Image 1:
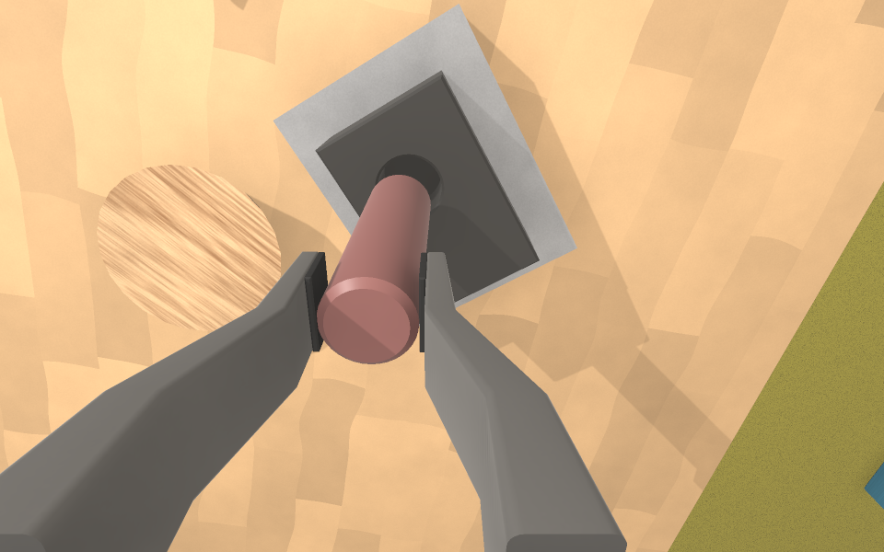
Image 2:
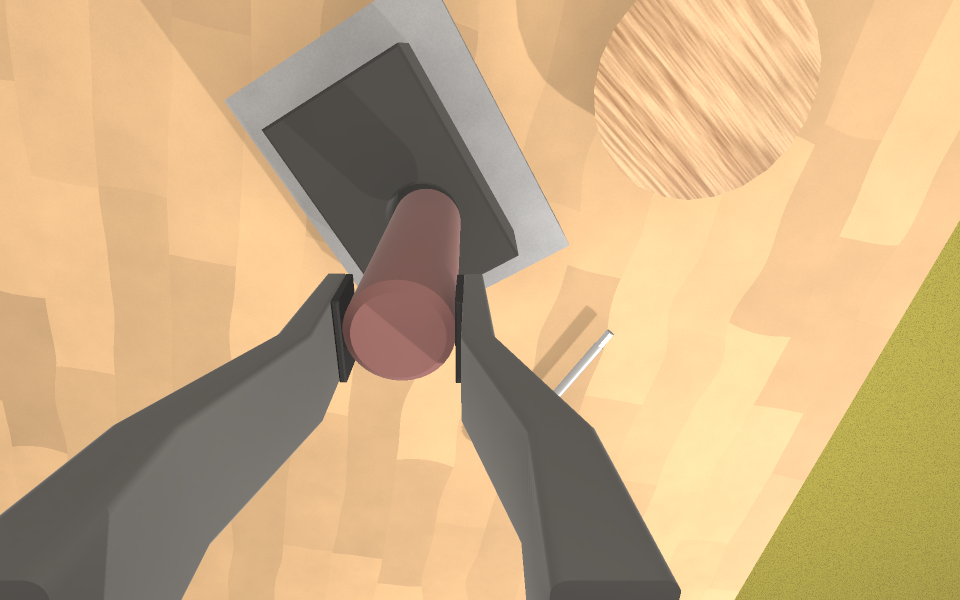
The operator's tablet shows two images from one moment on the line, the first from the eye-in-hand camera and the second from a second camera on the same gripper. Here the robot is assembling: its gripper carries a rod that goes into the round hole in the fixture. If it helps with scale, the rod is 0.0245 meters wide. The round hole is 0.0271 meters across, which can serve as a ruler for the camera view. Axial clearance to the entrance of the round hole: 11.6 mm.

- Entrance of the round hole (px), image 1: [409, 188]
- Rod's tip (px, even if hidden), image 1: [400, 203]
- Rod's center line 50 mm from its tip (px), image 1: [386, 253]
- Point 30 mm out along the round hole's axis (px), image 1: [405, 210]
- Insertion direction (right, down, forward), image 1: [-0.01, -0.41, 0.91]
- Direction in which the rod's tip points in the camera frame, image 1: [0.01, -0.43, 0.90]
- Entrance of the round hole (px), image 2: [422, 218]
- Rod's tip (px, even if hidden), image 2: [427, 220]
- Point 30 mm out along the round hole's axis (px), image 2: [414, 243]
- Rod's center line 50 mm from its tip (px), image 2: [415, 267]
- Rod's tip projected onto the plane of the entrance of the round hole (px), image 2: [430, 211]
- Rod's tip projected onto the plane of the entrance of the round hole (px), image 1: [402, 195]

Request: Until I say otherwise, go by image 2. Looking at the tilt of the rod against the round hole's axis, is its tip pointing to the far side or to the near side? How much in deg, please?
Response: Far side, 2 degrees

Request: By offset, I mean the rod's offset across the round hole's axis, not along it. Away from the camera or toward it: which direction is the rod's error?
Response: Toward the camera.
